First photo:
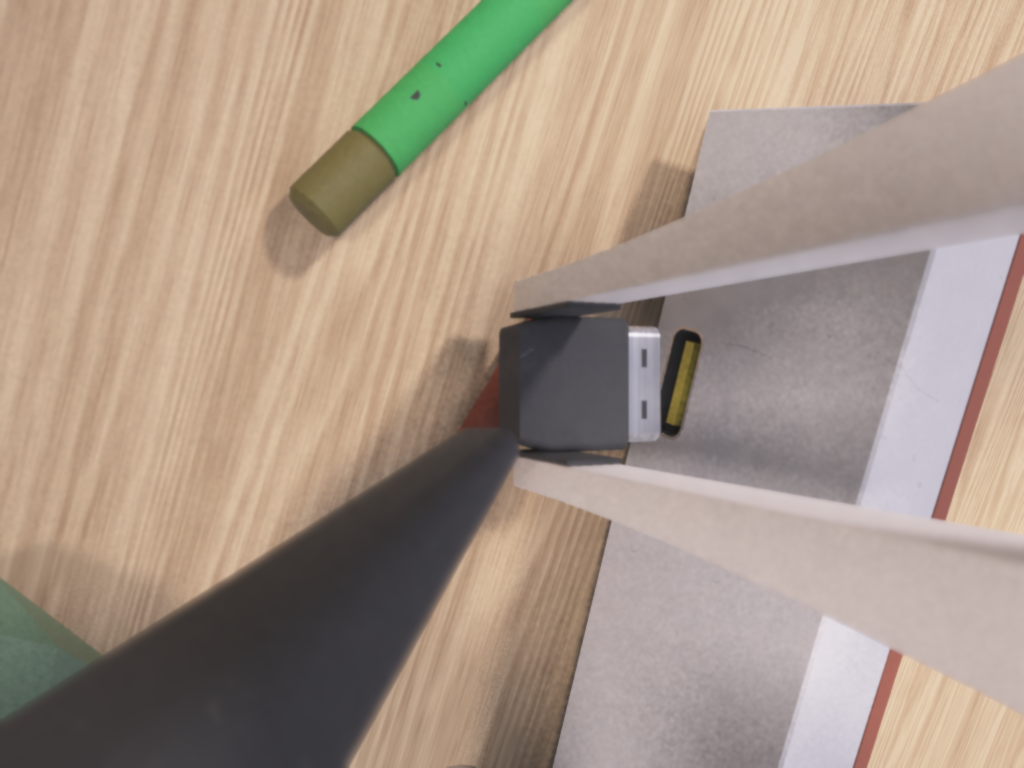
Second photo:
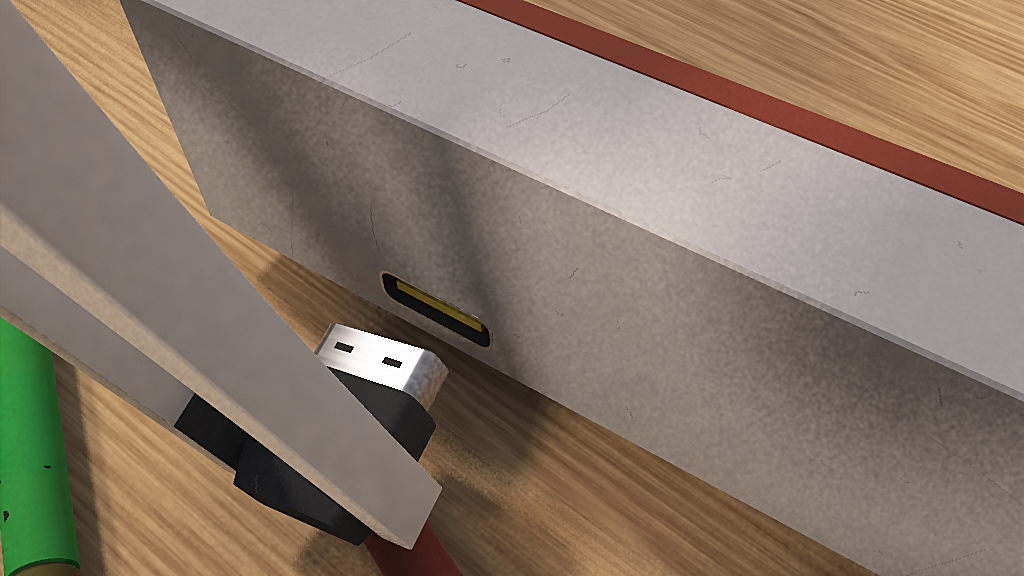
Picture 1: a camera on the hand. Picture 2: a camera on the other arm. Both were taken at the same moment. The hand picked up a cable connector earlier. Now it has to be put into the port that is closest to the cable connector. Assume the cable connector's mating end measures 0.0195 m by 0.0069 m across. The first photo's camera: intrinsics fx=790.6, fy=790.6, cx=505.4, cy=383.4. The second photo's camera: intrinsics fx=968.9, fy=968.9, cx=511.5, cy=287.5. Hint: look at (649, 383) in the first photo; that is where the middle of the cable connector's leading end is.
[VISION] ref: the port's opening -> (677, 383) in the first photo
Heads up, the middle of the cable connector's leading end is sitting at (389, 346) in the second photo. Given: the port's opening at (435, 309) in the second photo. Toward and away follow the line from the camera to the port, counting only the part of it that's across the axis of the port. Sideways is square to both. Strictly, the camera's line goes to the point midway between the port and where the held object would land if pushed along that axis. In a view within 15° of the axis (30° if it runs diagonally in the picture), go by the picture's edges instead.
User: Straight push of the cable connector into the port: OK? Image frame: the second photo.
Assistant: Not yet. Swing the cable connector's tail end 10° left and 5° closer to the camera, pivoting on its leading end. Roll it 14° clockwise, as seen from its tail end. Move the cable connector 1.9 mm right and 3.7 mm farther from the camera. Then push it straight in.
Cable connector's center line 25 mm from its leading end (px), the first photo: (517, 383)
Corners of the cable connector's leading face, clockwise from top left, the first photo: (638, 328), (661, 325), (661, 441), (638, 439)
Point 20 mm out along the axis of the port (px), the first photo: (593, 374)
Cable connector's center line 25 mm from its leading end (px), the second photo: (300, 504)
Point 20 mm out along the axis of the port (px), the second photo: (354, 409)
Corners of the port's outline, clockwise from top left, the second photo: (380, 268), (489, 325), (490, 351), (386, 295)
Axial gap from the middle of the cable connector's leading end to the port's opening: 10.8 mm
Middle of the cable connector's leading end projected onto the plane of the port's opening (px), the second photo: (432, 293)
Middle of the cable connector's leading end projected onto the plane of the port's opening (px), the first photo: (693, 388)

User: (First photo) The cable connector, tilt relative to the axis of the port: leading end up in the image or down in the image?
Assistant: Up

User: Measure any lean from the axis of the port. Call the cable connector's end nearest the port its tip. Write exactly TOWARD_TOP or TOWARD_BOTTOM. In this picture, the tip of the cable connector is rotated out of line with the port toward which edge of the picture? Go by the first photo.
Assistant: TOWARD_TOP
